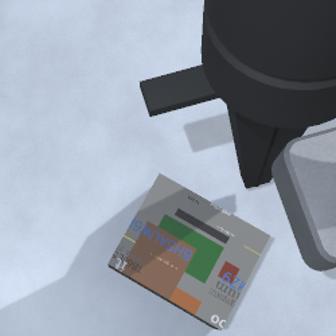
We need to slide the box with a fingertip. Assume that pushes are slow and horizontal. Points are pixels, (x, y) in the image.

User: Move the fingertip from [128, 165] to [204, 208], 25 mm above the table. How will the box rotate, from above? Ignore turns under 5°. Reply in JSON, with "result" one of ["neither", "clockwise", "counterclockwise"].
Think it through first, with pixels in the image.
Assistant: In the image, it goes mostly right.
The center of mass is at [186, 251].
The push's line passes above the center of mass.
Pushing right, above the center of mass, turns it clockwise.
Answer: {"result": "clockwise"}
